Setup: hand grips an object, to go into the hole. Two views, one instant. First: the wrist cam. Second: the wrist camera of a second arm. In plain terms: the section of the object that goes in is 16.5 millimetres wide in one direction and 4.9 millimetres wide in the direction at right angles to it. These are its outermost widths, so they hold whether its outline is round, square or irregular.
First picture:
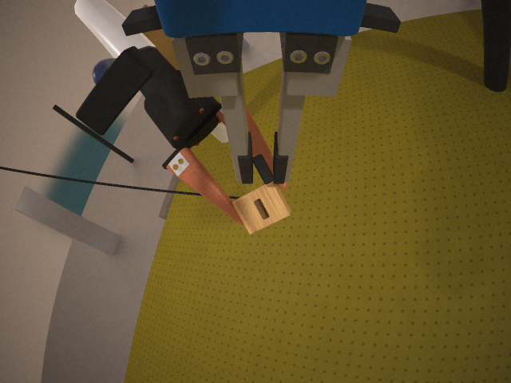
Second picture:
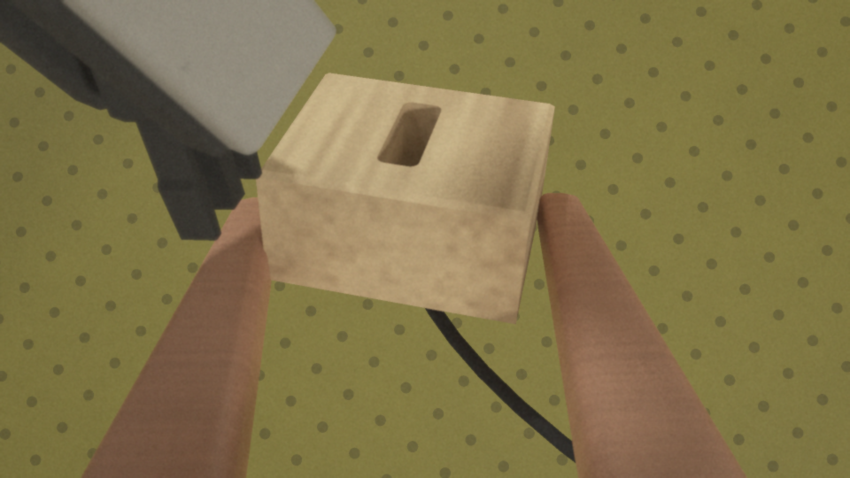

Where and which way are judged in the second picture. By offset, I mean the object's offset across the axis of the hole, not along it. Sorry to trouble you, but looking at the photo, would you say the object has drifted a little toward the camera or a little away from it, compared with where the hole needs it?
toward
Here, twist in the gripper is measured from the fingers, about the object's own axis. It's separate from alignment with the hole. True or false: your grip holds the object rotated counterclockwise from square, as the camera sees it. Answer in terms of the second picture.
True
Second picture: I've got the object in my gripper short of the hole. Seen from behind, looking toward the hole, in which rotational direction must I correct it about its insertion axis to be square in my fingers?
Clockwise
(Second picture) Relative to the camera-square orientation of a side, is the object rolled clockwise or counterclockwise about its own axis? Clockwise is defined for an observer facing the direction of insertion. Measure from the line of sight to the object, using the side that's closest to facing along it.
clockwise
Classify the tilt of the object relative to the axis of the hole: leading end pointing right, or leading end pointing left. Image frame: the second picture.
right
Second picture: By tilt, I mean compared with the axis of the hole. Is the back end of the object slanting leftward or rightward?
It slants leftward.
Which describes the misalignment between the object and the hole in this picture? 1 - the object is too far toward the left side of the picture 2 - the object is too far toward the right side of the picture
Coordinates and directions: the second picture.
1
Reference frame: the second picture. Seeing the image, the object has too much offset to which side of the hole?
The left
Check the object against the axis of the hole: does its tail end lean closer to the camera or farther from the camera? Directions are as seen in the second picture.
farther
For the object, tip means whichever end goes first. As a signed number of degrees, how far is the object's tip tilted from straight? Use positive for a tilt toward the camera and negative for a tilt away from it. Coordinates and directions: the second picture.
+3°
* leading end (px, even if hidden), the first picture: [263, 169]
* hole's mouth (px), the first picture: [261, 209]
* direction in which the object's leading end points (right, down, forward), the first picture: [0.03, -0.08, 1.00]
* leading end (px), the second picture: [223, 204]
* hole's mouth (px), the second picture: [410, 132]
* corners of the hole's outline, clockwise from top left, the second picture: [404, 101], [443, 106], [417, 168], [374, 161]
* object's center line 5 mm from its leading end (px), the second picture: [212, 170]
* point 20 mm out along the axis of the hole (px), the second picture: [413, 6]
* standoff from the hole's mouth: 3 mm
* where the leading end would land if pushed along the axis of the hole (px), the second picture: [226, 224]
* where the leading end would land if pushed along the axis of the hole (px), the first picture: [263, 169]
